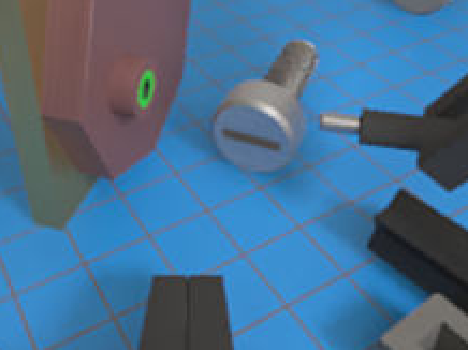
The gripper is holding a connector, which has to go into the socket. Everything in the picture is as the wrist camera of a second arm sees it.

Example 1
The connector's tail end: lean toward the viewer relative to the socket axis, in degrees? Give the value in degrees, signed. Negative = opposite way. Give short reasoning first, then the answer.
If it were straight, the connector would be seen about 86° from end-on
It's seen about 90° from end-on
Its tail end leans 90 - 86 = 4° away from the viewer, so its tip points toward the viewer
Final answer: -4
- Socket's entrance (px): (146, 89)
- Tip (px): (319, 120)
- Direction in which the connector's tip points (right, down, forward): [-0.97, -0.12, 0.19]
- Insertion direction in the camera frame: [-0.95, -0.17, 0.27]
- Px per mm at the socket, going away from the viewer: 1.2
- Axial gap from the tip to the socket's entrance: 51.6 mm
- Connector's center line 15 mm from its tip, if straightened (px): (375, 131)
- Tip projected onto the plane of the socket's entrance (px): (146, 88)
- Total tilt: 5°
